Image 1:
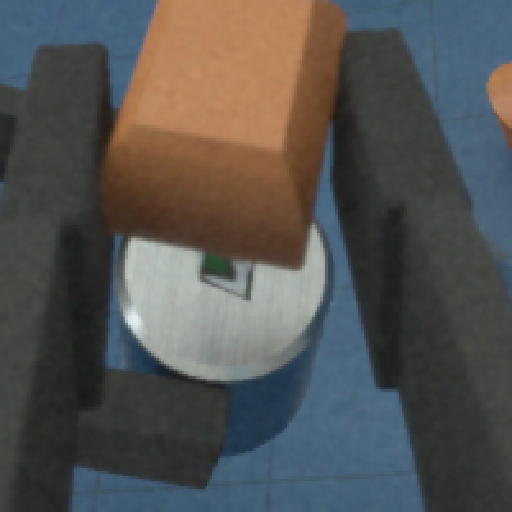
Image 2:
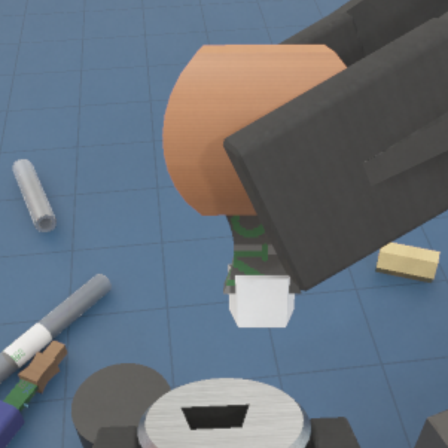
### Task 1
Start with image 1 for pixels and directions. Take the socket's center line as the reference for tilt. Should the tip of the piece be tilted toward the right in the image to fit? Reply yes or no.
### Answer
no
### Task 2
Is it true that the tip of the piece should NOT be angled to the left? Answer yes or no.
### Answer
no
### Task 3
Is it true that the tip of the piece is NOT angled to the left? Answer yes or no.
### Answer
yes
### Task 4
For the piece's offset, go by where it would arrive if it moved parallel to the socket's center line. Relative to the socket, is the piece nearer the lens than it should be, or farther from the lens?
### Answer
Nearer
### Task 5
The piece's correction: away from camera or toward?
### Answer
Away from the camera.
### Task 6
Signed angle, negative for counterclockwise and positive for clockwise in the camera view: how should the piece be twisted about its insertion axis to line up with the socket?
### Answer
-4°
